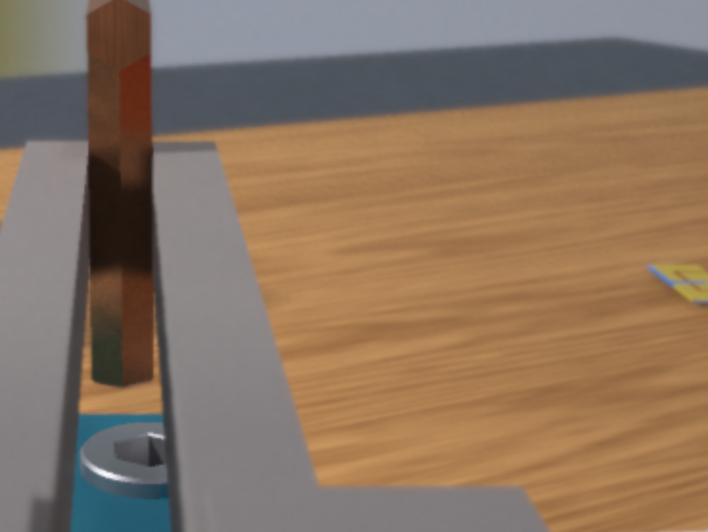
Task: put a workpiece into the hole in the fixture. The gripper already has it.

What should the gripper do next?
Shift the workpiece 3.4 mm right and 2.6 mm towards the camera. Then push it straight in.
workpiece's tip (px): (122, 376)
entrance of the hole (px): (150, 449)
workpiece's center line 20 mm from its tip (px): (120, 218)
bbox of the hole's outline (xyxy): [116, 434, 184, 465]
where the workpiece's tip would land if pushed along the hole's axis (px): (122, 440)
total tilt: 1.7 degrees
